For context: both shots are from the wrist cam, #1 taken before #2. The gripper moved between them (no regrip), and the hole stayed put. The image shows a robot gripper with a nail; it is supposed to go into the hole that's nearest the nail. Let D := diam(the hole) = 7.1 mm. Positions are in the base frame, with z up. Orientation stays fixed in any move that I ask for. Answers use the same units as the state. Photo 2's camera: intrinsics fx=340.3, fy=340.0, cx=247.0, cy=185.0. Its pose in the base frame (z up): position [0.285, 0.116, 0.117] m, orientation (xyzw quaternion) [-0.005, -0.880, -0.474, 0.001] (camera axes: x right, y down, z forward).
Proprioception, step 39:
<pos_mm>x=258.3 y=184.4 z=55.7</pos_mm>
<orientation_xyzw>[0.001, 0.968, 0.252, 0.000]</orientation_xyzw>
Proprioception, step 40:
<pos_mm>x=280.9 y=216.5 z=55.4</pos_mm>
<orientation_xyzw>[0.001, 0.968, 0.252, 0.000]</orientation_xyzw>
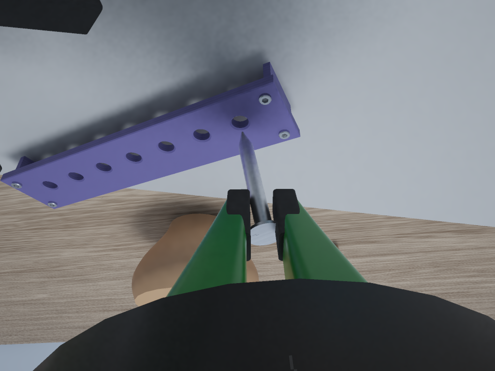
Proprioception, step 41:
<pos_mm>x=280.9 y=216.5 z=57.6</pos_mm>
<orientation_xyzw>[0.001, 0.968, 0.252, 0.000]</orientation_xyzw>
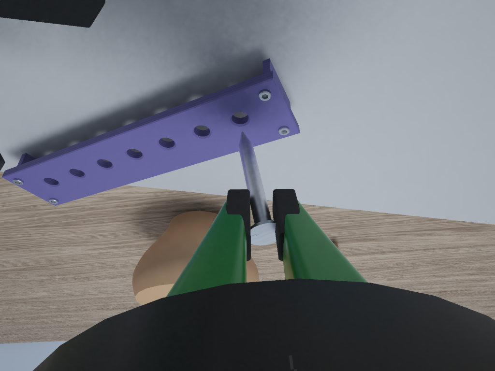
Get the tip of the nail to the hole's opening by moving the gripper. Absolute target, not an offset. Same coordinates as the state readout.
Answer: x=281.8 y=214.4 z=52.4
